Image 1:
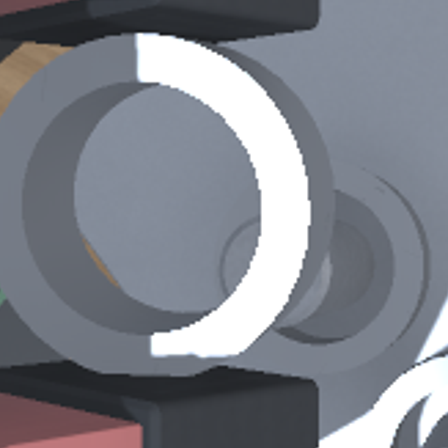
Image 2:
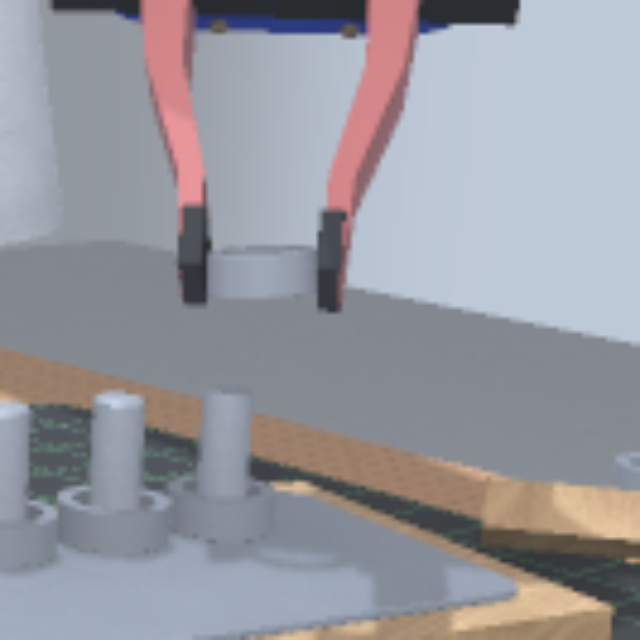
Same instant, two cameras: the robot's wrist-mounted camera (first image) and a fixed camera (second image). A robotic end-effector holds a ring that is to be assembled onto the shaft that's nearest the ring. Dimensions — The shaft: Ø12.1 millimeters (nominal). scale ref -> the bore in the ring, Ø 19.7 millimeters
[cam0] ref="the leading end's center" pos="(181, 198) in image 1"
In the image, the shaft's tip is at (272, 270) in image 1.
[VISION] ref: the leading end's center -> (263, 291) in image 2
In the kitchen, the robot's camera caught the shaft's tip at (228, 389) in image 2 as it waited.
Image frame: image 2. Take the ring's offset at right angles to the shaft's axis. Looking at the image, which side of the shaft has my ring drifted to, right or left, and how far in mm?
Right, 6.8 mm
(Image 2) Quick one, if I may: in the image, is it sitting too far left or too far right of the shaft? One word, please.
right
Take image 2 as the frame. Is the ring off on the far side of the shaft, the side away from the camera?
Yes
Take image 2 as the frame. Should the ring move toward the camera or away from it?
toward
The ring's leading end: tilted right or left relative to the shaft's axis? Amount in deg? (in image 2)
Right, 7 deg
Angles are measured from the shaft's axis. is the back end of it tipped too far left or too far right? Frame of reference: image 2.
left
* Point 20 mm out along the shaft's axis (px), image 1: (221, 275)
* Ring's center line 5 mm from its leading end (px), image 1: (161, 203)
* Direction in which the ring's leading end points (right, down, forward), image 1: [0.20, -0.07, 0.98]
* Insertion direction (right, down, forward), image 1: [0.17, 0.05, 0.98]
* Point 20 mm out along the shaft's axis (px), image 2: (233, 307)
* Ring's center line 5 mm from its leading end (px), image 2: (262, 270)
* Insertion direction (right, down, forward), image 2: [-0.06, 0.97, 0.22]
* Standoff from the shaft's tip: 24.0 mm
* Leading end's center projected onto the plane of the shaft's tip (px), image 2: (256, 389)
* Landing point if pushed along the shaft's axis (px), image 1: (250, 207)
